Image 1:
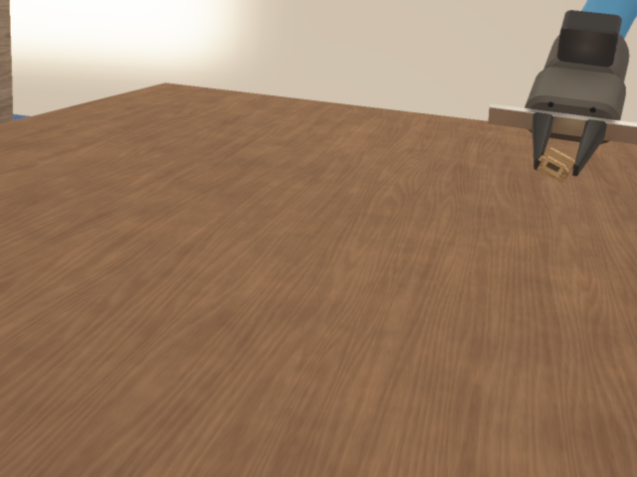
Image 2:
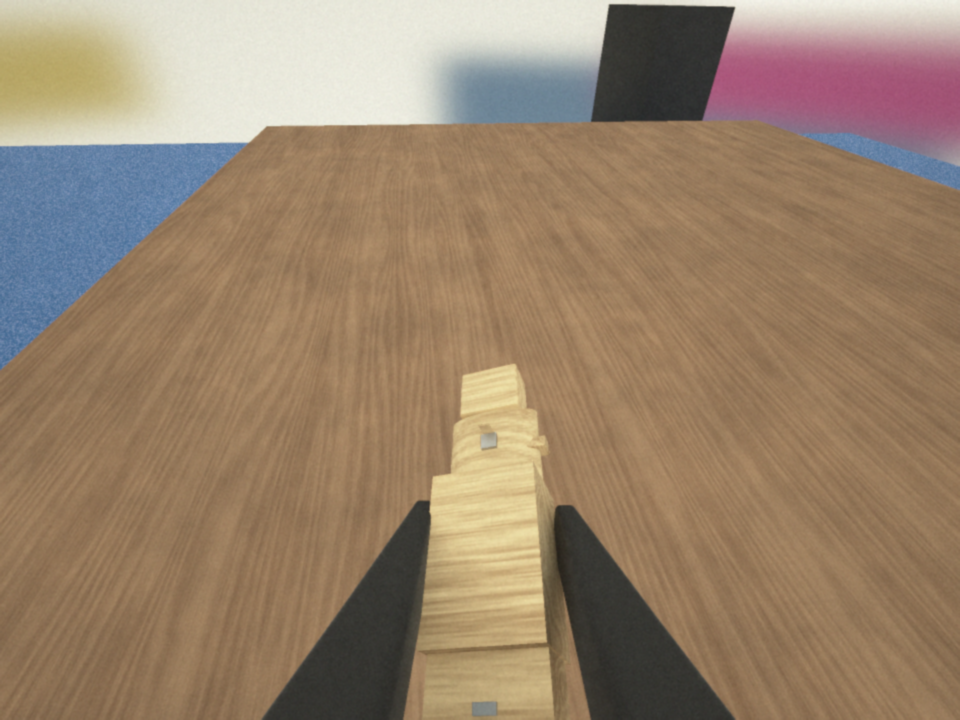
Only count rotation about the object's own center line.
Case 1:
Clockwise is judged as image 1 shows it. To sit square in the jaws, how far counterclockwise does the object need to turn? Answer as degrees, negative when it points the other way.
20
